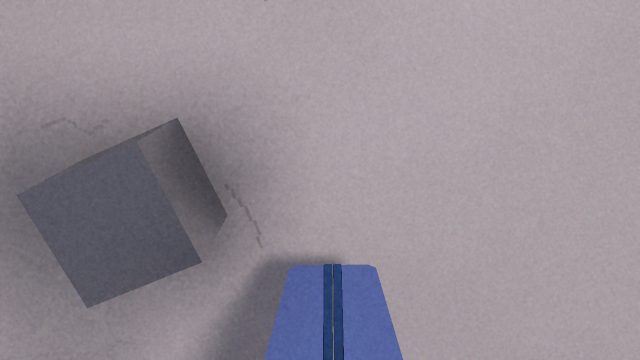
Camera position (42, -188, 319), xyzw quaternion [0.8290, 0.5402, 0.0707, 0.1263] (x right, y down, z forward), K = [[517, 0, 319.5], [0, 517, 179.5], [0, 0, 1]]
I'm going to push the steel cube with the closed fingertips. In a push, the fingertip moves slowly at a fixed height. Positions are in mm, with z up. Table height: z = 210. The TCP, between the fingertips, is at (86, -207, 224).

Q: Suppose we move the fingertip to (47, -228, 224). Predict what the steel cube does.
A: It slides, and turns counterclockwise by about 40° (seen from above).

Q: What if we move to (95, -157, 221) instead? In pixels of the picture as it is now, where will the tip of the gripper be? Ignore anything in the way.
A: (580, 211)

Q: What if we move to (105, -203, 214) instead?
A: (381, 314)

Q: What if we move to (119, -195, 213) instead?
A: (433, 347)

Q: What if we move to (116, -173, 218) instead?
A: (528, 316)
